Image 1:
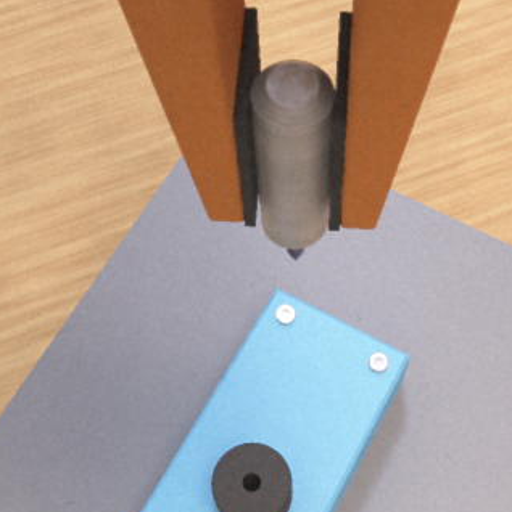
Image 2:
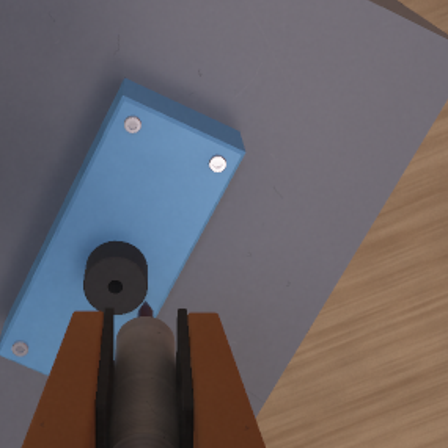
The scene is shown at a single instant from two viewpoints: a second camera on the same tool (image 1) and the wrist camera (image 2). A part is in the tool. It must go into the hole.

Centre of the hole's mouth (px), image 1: (251, 482)
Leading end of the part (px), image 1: (295, 259)
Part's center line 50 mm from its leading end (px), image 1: (292, 94)
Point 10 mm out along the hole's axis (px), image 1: (249, 471)
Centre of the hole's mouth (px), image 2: (115, 286)
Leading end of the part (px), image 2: (145, 302)
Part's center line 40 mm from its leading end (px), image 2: (144, 423)
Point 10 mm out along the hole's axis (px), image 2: (113, 305)
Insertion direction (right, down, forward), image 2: [0.01, -0.30, 0.95]
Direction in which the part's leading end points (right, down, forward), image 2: [0.01, -0.30, 0.95]
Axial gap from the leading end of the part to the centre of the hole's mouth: 56.8 mm
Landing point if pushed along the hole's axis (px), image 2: (147, 196)
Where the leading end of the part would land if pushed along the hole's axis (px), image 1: (297, 367)
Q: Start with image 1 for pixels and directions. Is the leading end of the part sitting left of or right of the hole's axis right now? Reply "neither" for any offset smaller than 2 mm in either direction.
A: Right
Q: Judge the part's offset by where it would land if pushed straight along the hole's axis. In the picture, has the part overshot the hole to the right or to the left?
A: It has overshot to the right.
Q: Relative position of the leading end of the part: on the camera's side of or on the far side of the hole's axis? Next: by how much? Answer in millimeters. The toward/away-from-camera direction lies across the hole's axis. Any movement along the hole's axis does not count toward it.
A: Far side, 23.5 mm
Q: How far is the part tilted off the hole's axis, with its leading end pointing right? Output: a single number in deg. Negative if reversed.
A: 0
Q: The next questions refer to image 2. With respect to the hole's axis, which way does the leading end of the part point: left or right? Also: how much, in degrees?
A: 0°
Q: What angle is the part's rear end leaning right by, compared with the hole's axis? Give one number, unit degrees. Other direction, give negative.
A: 0
